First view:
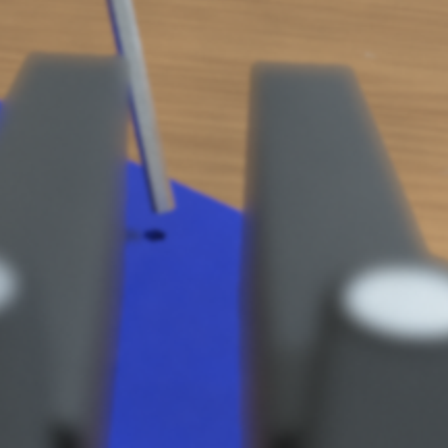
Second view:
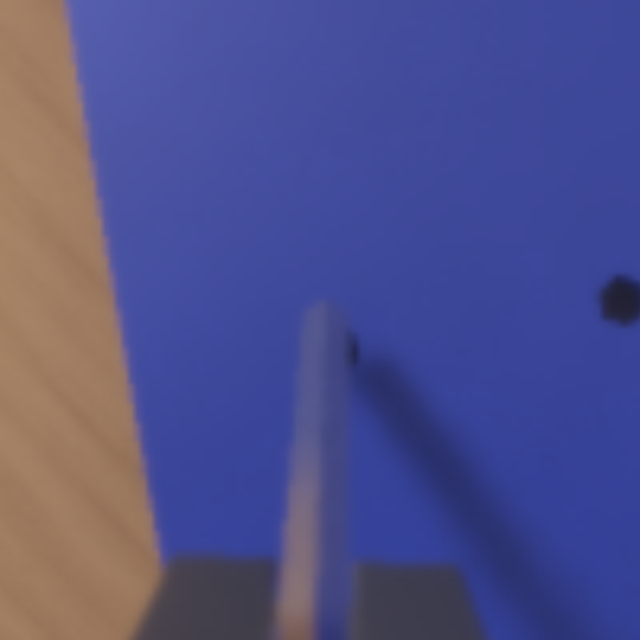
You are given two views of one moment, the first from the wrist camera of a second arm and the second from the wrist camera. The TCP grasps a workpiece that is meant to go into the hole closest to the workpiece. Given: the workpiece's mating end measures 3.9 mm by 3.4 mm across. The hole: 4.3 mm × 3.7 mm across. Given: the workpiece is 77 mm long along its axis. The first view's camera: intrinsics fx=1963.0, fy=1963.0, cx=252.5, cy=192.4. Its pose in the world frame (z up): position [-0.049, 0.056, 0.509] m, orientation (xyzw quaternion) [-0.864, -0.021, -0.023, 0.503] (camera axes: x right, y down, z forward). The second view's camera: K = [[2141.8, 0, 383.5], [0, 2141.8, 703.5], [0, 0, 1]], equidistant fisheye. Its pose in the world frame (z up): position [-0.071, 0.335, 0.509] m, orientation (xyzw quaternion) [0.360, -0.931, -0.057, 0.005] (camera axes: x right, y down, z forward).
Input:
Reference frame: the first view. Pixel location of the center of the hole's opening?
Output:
[154, 235]

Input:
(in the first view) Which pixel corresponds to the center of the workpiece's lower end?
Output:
[163, 210]

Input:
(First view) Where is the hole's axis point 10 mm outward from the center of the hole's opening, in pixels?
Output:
[156, 182]

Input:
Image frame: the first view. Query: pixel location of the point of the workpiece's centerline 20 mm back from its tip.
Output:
[138, 93]

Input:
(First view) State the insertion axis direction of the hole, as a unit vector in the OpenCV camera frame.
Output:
[-0.06, 0.87, 0.49]

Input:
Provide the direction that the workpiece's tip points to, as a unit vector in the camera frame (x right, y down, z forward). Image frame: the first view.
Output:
[0.19, 0.94, 0.29]

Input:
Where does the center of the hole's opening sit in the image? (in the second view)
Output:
[333, 350]

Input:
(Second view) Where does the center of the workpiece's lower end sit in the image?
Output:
[325, 323]

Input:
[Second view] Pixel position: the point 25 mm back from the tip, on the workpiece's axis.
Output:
[321, 422]

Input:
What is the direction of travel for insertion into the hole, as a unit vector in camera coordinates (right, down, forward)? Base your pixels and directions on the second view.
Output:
[0.03, -0.11, 0.99]

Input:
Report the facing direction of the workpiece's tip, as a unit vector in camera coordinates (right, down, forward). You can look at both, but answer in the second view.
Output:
[-0.01, -0.42, 0.91]

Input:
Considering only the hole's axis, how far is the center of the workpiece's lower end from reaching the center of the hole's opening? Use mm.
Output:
5.4 mm

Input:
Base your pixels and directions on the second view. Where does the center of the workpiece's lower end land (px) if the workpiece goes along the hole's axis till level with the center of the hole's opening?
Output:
[330, 328]

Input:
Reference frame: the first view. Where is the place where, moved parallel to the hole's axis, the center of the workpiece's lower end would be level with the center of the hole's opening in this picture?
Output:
[162, 239]

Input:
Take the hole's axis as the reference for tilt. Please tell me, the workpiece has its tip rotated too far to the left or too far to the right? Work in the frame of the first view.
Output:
Too far to the right.

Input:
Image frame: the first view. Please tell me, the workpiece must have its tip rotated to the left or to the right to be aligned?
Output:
To the left.

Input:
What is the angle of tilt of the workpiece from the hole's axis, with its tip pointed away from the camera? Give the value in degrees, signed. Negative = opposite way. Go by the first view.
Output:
-13

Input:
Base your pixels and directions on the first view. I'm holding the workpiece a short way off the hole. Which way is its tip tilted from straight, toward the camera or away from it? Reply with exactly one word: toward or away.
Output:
toward

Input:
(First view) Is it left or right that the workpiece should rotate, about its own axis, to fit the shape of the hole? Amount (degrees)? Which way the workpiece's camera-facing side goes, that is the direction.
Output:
Unclear from this view: probably between 3° left and 27° right. I'd look again from closer, or from another side.

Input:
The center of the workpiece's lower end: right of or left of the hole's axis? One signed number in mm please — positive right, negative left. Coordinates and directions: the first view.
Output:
1.3

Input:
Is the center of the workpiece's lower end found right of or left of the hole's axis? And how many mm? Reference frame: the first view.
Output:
1.3 mm right

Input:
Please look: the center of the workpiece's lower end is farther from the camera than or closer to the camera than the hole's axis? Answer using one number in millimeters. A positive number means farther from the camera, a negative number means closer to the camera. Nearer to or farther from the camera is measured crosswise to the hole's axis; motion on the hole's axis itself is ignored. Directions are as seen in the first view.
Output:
-1.1
